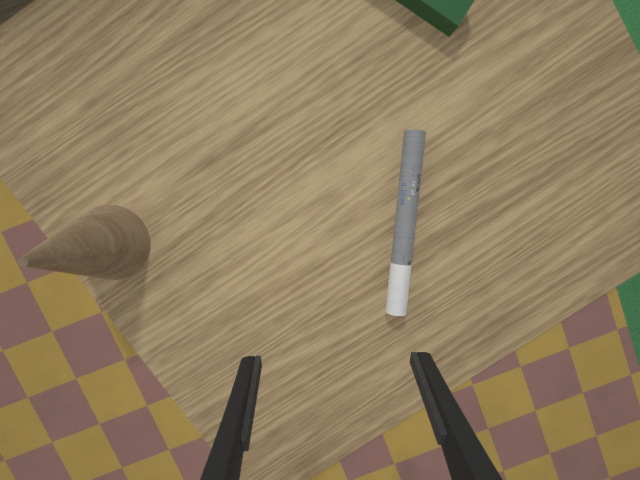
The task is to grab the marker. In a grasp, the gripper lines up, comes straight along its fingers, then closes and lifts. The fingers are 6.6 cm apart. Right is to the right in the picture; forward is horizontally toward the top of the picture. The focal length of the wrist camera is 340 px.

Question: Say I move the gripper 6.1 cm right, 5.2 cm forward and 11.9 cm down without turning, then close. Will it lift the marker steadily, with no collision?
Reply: Yes
